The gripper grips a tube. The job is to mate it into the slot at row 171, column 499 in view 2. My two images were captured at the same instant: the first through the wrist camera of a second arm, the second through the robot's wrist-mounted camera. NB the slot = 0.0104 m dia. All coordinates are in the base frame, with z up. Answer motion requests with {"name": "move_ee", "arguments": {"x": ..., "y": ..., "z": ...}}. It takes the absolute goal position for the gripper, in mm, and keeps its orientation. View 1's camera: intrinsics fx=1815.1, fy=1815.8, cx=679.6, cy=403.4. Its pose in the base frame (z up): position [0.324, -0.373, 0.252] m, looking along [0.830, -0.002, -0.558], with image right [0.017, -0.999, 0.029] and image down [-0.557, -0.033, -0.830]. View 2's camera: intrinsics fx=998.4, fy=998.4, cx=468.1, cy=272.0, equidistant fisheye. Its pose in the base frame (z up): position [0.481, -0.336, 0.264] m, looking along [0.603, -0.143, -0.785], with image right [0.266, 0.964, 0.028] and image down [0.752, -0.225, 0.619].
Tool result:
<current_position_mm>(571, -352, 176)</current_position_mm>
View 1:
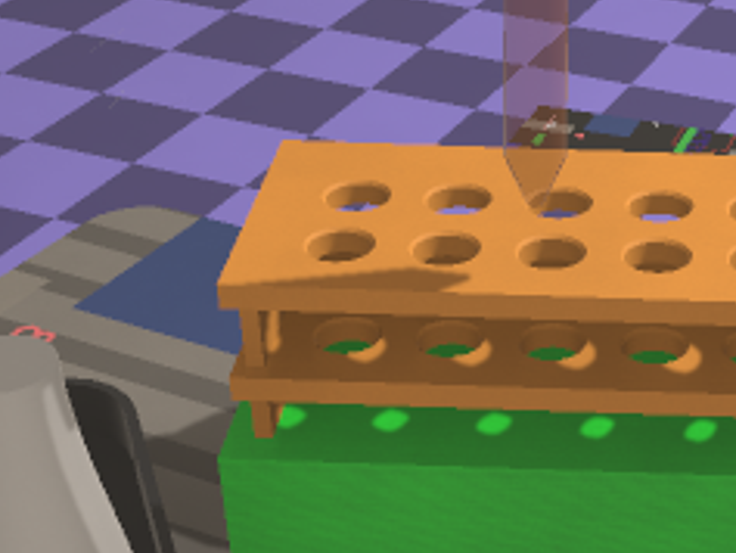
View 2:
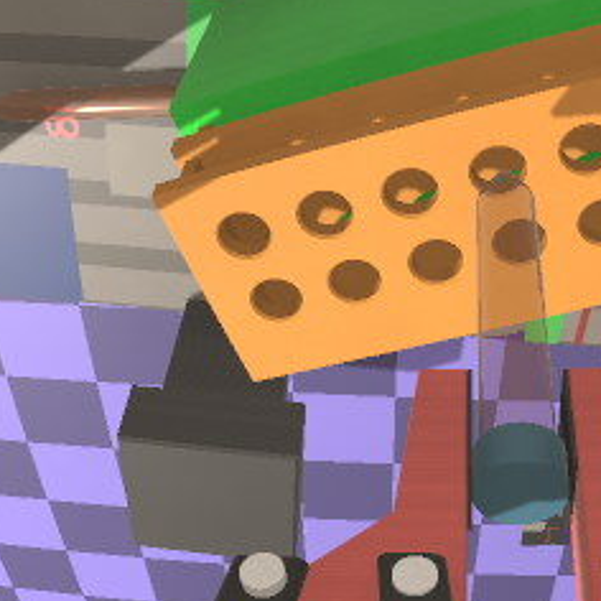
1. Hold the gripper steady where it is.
{"name": "move_ee", "arguments": {"x": 571, "y": -352, "z": 176}}
